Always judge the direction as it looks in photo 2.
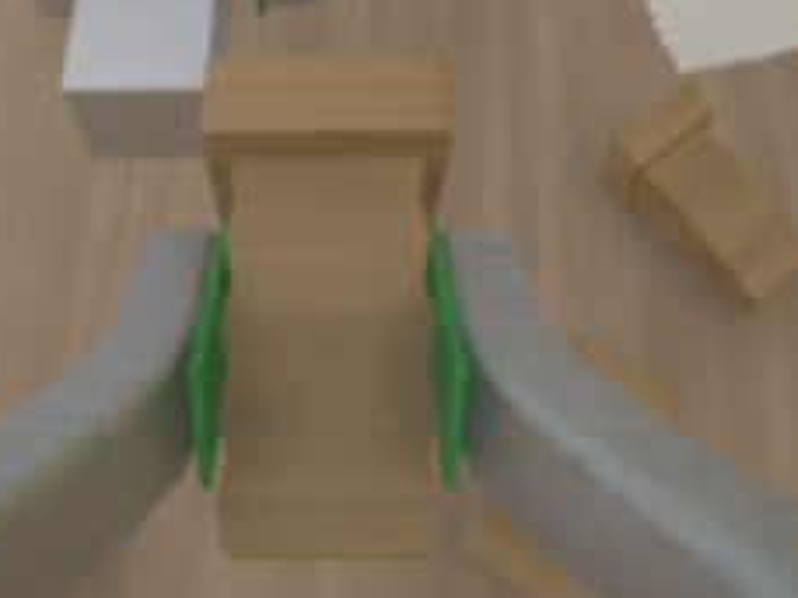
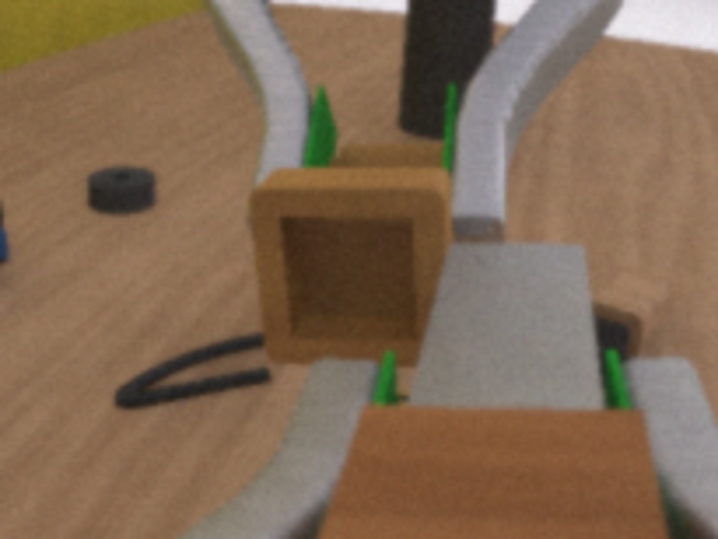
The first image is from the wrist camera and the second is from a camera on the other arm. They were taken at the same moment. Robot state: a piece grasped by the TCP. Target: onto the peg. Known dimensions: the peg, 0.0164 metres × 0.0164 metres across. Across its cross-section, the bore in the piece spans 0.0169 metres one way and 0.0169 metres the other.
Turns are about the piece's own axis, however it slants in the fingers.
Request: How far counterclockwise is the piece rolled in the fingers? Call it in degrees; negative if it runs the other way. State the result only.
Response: 0.0
